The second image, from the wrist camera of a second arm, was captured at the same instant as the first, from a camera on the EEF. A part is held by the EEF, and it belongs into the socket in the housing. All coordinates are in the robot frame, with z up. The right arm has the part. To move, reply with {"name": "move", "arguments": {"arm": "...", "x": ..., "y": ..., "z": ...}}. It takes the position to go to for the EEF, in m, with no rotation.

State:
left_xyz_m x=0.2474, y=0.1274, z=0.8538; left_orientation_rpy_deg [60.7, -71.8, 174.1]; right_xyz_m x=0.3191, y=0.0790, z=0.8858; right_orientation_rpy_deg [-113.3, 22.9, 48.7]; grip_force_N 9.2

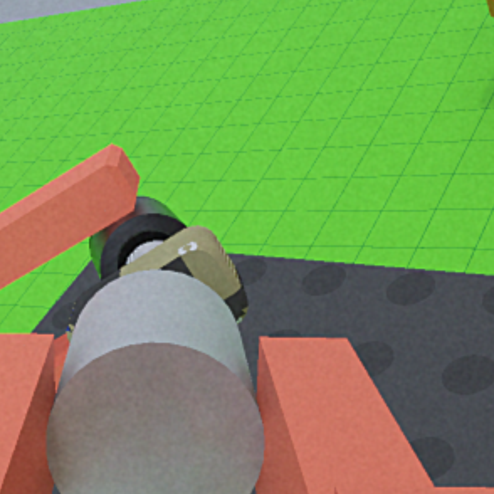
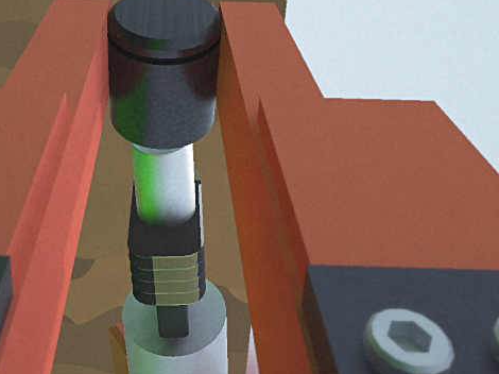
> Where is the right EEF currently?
x=0.3191, y=0.0790, z=0.8858

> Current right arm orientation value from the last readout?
[-113.3, 22.9, 48.7]

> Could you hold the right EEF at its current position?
{"name": "move", "arguments": {"arm": "right", "x": 0.3191, "y": 0.0790, "z": 0.8858}}
